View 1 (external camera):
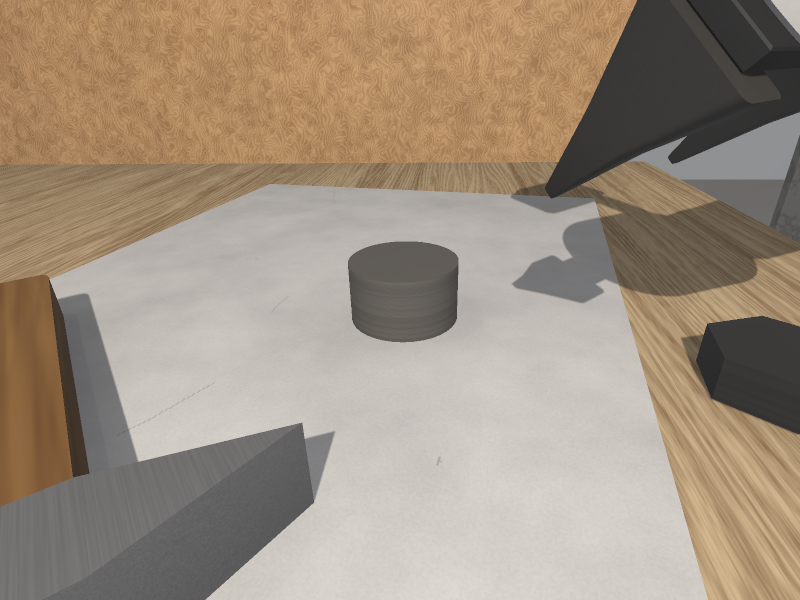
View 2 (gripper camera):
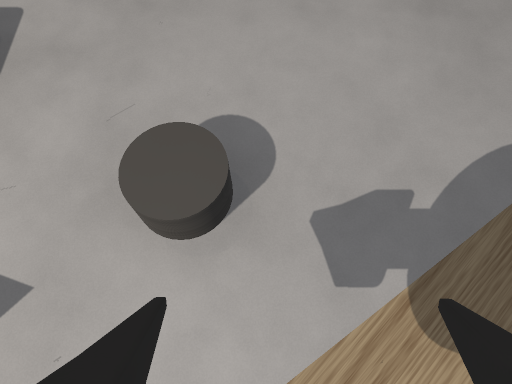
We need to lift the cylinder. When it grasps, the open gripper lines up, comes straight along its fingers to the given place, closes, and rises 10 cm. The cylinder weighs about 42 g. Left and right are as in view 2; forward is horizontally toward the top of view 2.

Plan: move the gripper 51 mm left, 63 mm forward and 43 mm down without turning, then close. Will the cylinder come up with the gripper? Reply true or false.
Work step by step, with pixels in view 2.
Open fingertips: (86, 173) and (258, 173)
Their height above the table: 21 mm
Way in: clear.
The fingers overlap it by 10 mm from their tips.
Width at the pads: 46 mm
Once gripped, the pads press on it head-on.
Weight: about 42 g
Center of mass: (179, 181)
The pads can hold that.
Answer: true
